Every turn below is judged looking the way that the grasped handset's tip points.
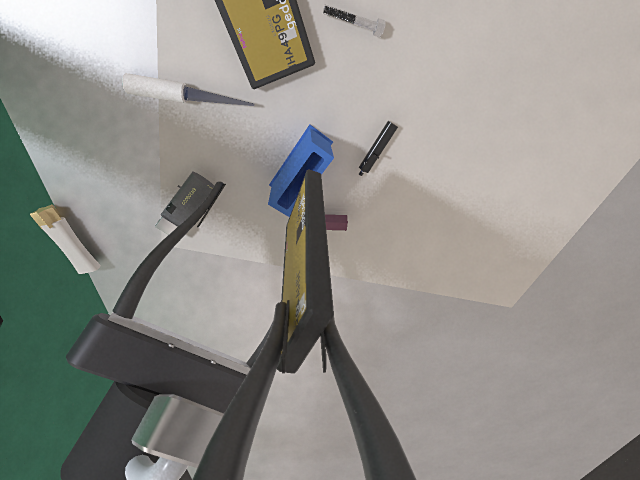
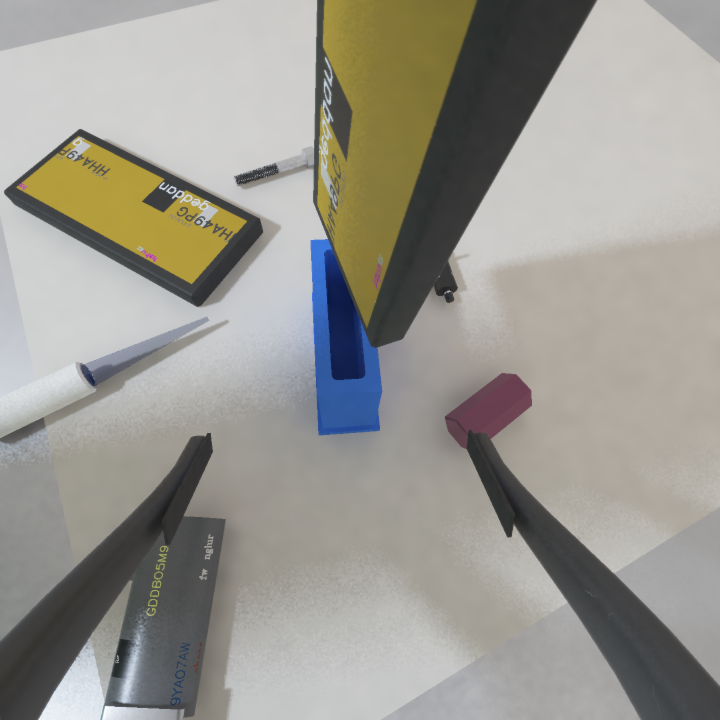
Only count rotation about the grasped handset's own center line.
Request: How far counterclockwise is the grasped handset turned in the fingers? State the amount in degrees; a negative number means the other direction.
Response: -18
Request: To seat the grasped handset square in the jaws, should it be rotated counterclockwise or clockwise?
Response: Counterclockwise
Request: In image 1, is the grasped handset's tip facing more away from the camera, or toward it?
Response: Away
